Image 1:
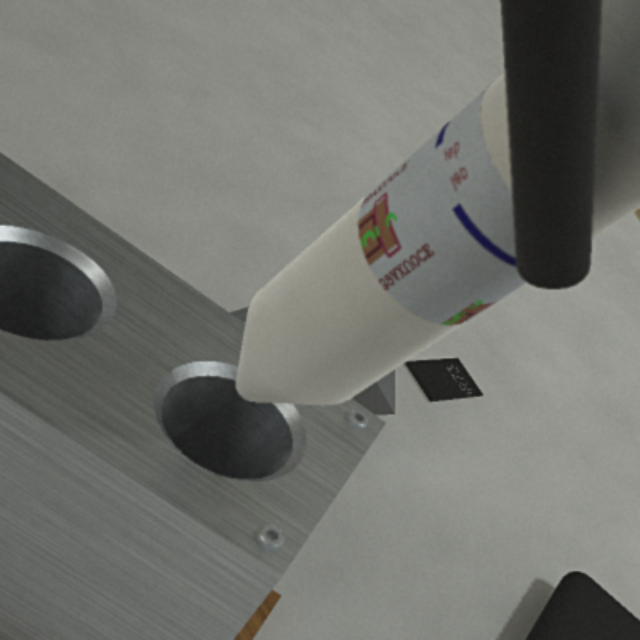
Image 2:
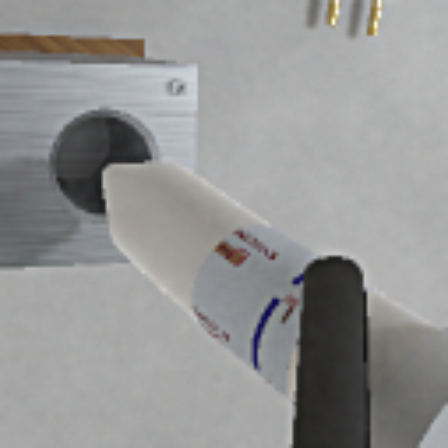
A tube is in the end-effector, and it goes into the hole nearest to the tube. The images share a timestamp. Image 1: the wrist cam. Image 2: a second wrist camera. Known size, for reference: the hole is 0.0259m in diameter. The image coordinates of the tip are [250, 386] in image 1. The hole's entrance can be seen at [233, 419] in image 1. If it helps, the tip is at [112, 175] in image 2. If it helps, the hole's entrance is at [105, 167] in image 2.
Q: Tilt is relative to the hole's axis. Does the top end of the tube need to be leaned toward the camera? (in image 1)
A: No

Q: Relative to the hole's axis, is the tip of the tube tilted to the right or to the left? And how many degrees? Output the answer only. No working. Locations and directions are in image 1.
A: 12 degrees left
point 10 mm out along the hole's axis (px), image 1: [255, 385]
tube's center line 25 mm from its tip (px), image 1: [321, 332]
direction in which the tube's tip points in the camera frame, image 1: [-0.69, 0.37, 0.62]
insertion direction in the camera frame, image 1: [-0.57, 0.65, 0.50]
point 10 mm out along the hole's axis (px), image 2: [115, 174]
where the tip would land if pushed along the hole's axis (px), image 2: [104, 168]
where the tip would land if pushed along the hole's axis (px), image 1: [231, 418]

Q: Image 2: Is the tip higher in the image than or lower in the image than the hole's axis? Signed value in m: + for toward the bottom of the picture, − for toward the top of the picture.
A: 0.0002
